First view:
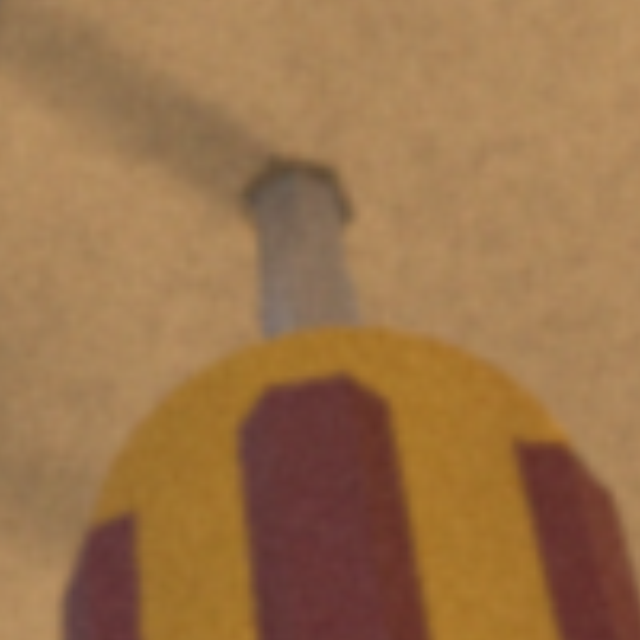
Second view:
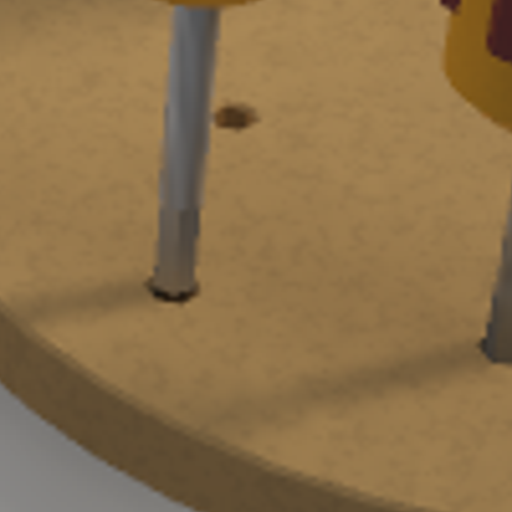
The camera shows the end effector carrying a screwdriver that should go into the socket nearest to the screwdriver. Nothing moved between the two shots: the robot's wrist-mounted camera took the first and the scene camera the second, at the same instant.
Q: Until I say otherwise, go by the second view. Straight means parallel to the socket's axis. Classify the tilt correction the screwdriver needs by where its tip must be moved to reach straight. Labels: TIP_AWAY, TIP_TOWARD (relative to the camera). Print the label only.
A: TIP_AWAY
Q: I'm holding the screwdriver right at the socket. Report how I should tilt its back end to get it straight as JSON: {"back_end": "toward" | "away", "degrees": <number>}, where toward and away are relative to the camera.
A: {"back_end": "toward", "degrees": 6}
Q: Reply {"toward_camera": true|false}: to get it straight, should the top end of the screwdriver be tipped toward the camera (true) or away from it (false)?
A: {"toward_camera": true}
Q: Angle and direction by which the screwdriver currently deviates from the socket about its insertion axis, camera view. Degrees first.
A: 20° clockwise
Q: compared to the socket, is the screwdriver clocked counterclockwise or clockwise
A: clockwise
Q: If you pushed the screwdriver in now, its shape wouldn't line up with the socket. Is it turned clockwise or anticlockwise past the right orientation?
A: It's turned clockwise past it.
